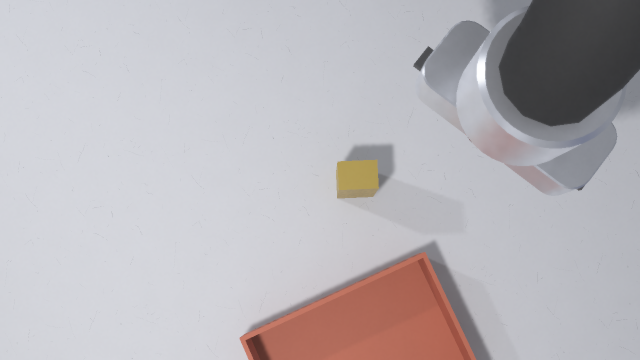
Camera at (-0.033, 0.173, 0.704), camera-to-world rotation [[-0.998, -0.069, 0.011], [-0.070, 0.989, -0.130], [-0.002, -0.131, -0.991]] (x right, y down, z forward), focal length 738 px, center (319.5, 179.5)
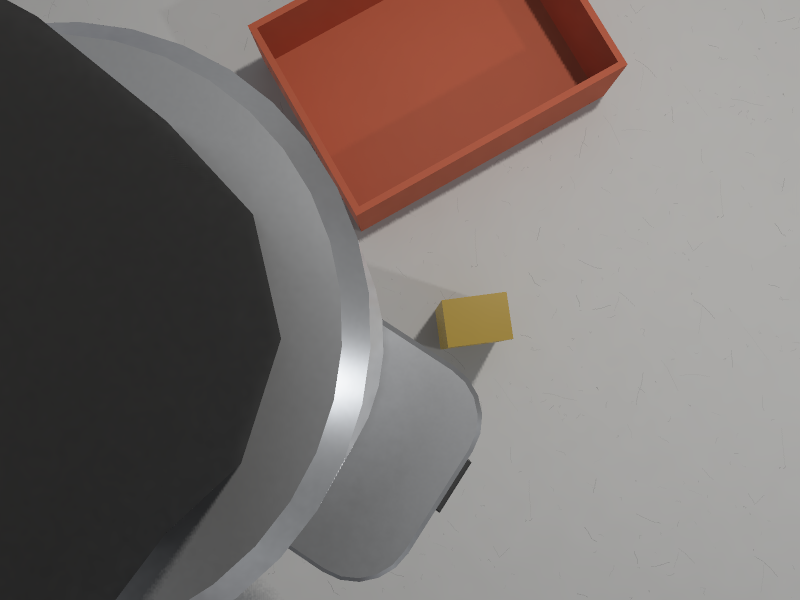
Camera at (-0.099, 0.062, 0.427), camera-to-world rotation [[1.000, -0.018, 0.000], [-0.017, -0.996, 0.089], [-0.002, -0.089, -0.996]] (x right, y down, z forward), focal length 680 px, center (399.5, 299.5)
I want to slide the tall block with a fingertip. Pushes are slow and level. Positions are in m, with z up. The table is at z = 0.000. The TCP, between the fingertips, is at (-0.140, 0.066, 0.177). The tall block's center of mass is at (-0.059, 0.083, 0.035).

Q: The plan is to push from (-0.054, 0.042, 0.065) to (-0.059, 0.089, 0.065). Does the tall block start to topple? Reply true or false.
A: true
